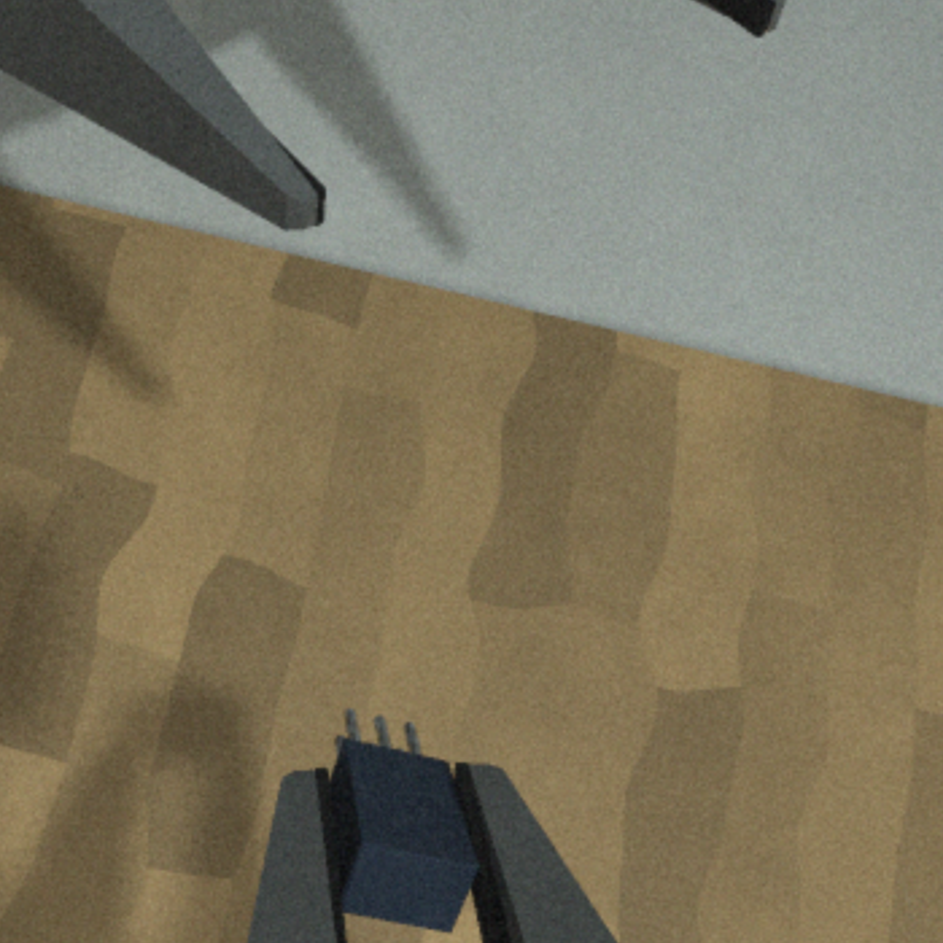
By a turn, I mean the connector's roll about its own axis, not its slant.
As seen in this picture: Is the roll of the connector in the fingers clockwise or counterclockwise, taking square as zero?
clockwise

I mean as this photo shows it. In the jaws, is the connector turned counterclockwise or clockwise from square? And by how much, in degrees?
clockwise, 17°
